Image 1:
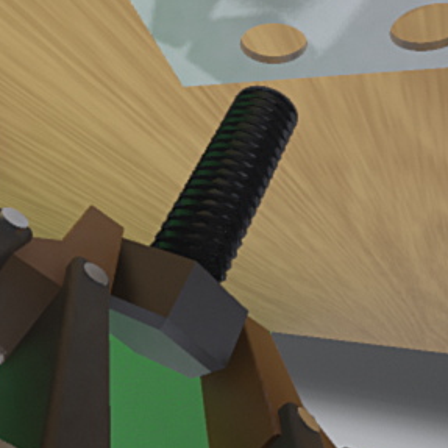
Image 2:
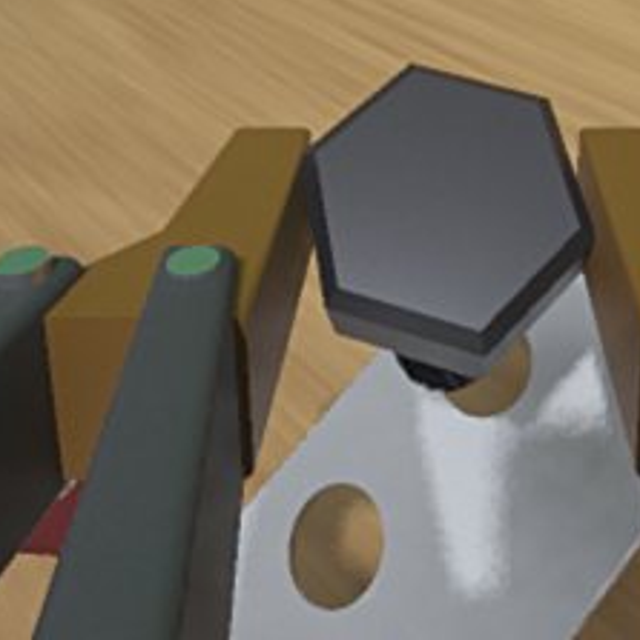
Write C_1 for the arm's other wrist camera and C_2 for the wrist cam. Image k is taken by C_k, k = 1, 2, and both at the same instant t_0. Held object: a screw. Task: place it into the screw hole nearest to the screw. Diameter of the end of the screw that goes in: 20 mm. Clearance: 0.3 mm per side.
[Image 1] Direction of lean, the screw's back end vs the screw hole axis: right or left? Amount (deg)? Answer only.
left, 16 degrees
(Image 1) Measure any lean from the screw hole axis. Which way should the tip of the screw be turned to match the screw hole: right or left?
Left
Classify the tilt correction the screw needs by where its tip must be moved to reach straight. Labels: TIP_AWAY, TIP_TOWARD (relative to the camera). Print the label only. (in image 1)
TIP_TOWARD
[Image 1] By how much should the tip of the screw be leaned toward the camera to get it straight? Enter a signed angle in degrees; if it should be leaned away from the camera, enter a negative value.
15°
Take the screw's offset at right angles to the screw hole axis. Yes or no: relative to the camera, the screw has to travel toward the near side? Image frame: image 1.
No
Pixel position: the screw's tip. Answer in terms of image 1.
x=266, y=109
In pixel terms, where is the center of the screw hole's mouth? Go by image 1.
x=273, y=44
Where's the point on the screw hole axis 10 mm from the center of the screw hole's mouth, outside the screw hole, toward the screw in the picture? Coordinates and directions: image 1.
x=270, y=72
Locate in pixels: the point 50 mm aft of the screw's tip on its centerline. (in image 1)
x=193, y=250
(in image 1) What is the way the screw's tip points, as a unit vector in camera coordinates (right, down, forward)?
[0.46, -0.74, 0.50]
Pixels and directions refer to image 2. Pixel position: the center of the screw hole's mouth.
x=483, y=362
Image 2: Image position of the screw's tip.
x=444, y=335
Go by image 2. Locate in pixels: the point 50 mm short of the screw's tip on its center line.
x=444, y=252
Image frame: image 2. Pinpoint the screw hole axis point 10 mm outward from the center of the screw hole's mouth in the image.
x=466, y=349
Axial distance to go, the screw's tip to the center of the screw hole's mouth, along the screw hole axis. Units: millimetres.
23.8 mm
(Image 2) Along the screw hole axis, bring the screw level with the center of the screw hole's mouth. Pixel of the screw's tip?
x=487, y=367
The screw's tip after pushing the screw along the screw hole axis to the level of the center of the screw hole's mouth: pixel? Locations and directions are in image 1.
x=272, y=42
